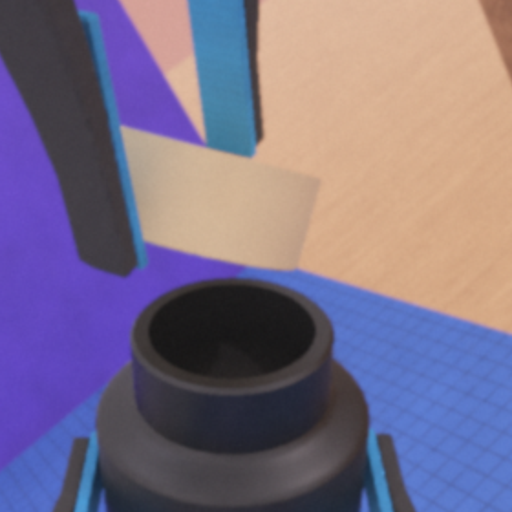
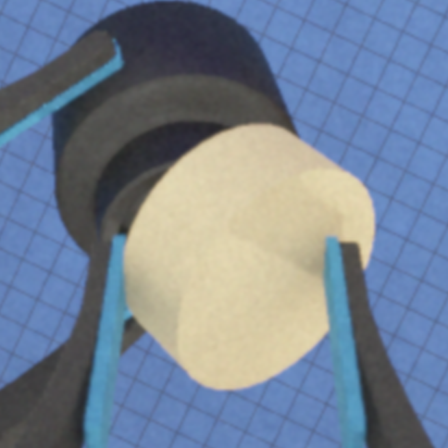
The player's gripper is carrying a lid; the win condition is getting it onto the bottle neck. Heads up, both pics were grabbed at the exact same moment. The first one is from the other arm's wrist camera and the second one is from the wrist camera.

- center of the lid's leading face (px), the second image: (222, 231)
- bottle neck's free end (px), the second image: (195, 239)
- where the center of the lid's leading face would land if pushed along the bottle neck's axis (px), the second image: (210, 187)
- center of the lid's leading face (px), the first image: (183, 238)
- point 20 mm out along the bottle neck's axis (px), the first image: (231, 232)
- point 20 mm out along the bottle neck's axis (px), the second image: (210, 307)
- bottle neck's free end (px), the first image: (232, 327)
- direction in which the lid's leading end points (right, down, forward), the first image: [-0.25, 0.95, 0.17]
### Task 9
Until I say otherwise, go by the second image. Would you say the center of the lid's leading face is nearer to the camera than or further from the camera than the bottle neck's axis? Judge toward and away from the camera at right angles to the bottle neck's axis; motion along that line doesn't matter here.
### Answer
nearer
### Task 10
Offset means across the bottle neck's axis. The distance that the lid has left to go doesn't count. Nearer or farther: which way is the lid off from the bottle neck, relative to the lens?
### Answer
Nearer
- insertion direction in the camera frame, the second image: [-0.18, -0.47, 0.86]
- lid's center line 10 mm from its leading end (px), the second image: (256, 260)
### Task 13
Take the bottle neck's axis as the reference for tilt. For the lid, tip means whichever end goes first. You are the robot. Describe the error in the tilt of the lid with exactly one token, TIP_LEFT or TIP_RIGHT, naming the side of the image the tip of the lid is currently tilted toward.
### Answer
TIP_LEFT
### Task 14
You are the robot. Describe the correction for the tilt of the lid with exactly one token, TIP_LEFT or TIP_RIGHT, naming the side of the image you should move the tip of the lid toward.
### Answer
TIP_RIGHT
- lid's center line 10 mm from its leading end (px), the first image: (196, 186)
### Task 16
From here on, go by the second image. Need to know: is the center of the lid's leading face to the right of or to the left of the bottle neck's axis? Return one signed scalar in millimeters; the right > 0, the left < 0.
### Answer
5.4
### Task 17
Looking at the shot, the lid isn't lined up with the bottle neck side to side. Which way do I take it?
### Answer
Left
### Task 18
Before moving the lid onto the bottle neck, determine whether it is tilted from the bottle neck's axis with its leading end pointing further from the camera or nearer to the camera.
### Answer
nearer
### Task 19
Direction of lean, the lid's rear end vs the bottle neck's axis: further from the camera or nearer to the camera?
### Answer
further
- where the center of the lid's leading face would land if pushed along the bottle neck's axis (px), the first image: (186, 301)
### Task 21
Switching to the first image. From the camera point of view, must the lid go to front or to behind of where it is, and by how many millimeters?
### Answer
To front, 9.4 mm
